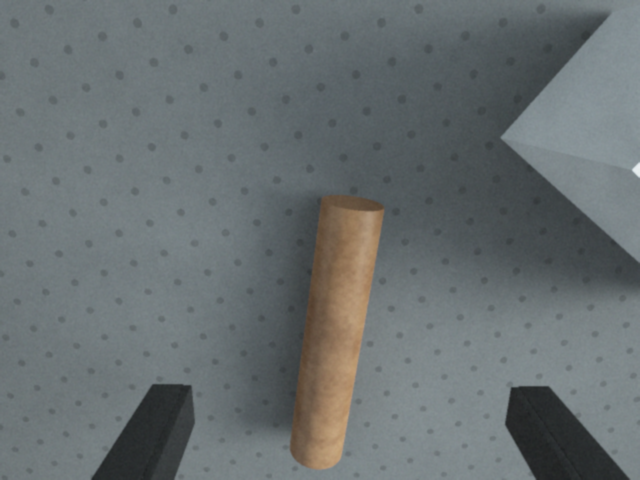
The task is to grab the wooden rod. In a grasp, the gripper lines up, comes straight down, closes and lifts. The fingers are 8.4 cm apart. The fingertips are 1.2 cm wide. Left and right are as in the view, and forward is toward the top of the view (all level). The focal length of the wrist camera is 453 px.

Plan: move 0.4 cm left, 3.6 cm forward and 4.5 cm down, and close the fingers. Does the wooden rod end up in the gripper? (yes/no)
yes

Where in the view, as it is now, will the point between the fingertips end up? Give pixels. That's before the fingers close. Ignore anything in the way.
(333, 227)

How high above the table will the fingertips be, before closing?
0.5 cm

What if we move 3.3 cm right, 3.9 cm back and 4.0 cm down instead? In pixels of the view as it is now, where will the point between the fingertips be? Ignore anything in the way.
(427, 420)

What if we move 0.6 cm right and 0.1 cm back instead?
(374, 406)

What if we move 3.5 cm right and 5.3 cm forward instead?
(505, 210)

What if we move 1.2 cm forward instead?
(352, 364)
